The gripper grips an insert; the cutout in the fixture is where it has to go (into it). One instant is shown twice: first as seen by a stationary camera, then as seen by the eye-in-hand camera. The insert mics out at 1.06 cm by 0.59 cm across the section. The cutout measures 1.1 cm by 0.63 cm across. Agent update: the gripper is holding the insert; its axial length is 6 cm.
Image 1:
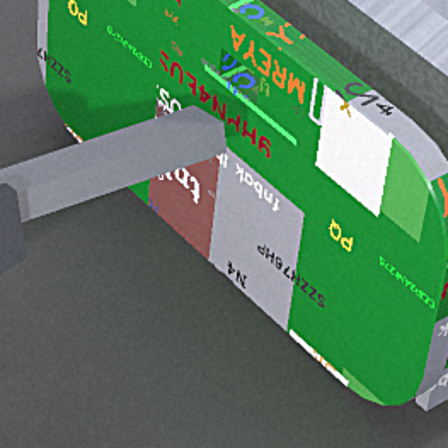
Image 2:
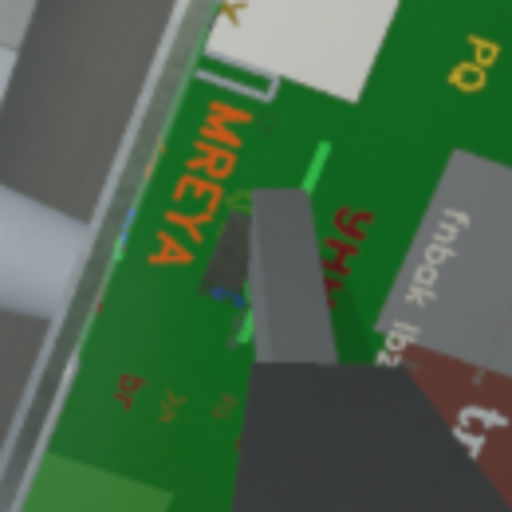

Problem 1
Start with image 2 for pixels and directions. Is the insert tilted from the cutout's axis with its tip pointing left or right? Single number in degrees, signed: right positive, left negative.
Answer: 5
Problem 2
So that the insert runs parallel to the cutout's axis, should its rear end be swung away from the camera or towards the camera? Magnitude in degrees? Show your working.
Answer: Tip at (277, 233)
20 mm back along its center line: (289, 325)
If it were straight, that would be at (300, 299)
The difference has a component of 22.8 px away from the camera
At about 9.44 px/mm, that's 22.8 / 9.44 = 2.4 mm
Its rear end leans asin(2.4 / 20) = 7° that way, so its tip points towards the camera
So: 7° towards
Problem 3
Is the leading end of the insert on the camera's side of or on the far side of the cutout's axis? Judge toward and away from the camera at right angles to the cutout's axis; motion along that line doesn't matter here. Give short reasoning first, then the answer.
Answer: Image 2: tip at (277, 233), cutout at (238, 260)
Image 1: tip at (210, 128), cutout at (239, 76)
Let g be the gap along the axis, d the offset away from image 2's camera, and s the offset to the right in image 2
s ≈ 5.1 mm
In image 2 it looks -1.8 mm out along the axis: 0.35 g + 0.94 d - 0.03 s = -1.8
In image 1 it looks 8.6 mm out along the axis: 0.85 g + 0.52 d + 0.1 s = 8.6
Solving: g = 13.7 mm, d = -6.9 mm
So: Camera's side
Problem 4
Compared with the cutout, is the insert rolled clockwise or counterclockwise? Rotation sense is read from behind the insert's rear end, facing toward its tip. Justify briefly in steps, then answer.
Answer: Across its tip, its midline runs from (250, 232) to (304, 233)
Matched to the cutout, that would run from (252, 224) to (302, 242)
So it's rolled about 20° counterclockwise
So: Counterclockwise
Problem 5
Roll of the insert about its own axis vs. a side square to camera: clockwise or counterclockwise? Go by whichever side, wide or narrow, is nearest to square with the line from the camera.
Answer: Clockwise
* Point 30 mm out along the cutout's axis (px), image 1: (109, 136)
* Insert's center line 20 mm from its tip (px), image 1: (112, 161)
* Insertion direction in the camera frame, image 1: [0.83, -0.39, 0.40]
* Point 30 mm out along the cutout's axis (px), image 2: (264, 360)
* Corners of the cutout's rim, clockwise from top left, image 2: (230, 209), (280, 227), (245, 310), (196, 293)
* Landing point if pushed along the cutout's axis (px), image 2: (264, 194)
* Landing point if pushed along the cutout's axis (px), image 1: (269, 100)
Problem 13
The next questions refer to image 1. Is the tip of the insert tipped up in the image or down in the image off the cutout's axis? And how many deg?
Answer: 6° down
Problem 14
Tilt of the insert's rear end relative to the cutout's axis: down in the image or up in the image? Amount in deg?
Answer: 6° up
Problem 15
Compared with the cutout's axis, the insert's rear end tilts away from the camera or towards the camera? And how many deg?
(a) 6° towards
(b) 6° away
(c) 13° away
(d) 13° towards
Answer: b
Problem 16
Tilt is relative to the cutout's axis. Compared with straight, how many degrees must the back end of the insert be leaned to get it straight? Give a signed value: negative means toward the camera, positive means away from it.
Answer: -6°
